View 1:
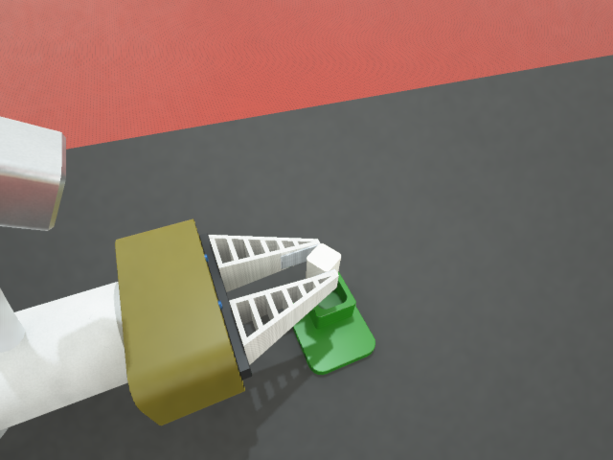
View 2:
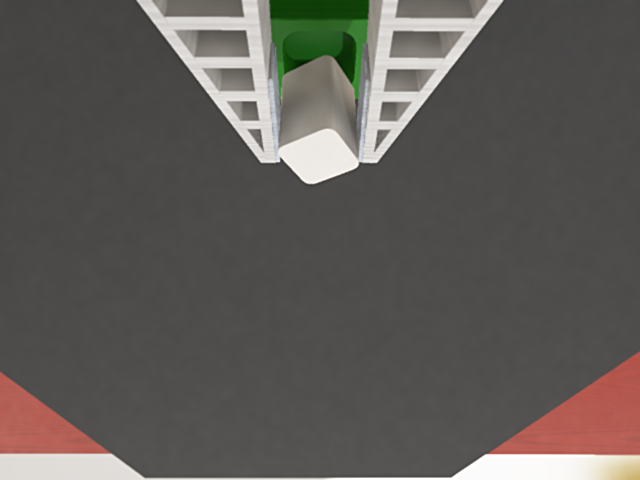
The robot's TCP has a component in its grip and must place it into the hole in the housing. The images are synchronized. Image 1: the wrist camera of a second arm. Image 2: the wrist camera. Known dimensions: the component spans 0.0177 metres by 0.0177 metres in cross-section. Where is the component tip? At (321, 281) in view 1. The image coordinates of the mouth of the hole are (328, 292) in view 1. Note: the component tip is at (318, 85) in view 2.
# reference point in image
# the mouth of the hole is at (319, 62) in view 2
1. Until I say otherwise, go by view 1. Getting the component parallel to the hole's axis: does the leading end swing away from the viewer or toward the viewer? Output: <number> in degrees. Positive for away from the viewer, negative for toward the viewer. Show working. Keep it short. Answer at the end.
Leading end at (321, 281)
20 mm back along its center line: (323, 265)
If it were straight, that would be at (323, 265)
The difference has a component of 0.0 px toward the viewer
At about 1.2 px/mm, that's 0.0 / 1.2 = 0.0 mm
Its tail end leans asin(0.0 / 20) = 0° that way
Answer: 0

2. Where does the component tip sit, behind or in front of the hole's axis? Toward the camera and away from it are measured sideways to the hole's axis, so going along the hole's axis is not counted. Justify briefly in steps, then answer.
View 1: leading end at (321, 281), hole at (328, 292)
View 2: leading end at (318, 85), hole at (319, 62)
Let g be the gap along the axis, d the offset away from view 1's camera, and s the offset to the right in view 1
s ≈ -6.6 mm
In view 1 it looks 7.0 mm out along the axis: 0.52 g + 0.85 d + 0.02 s = 7.0
In view 2 it looks -0.2 mm across the axis (right is positive): 0.84 d - 0.54 s = -0.2
Solving: g = 21.0 mm, d = -4.5 mm
Answer: In front

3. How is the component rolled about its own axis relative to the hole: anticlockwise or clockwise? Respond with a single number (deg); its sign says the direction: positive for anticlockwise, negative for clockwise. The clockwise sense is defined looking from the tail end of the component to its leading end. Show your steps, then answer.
Across its leading end, its midline runs from (311, 275) to (331, 288)
Matched to the hole, that would run from (316, 272) to (326, 291)
So it's rolled about 30° anticlockwise
Answer: +30

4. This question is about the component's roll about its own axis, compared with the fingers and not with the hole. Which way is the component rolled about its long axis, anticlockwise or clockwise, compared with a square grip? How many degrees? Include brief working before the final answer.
Across its leading end, its midline runs from (311, 275) to (331, 288)
Square in the fingers, that would run from (316, 272) to (326, 291)
So it's rolled about 30° anticlockwise
Answer: Anticlockwise, 30°
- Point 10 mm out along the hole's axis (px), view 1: (329, 285)
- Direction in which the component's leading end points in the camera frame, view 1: [-0.02, 0.65, 0.76]
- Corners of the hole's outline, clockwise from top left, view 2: (281, 30), (357, 31), (353, 91), (285, 90)
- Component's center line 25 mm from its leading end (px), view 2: (318, 146)
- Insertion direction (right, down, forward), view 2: [-0.01, -0.83, 0.55]
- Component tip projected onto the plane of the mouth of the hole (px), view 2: (318, 42)
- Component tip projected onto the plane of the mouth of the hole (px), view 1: (319, 296)
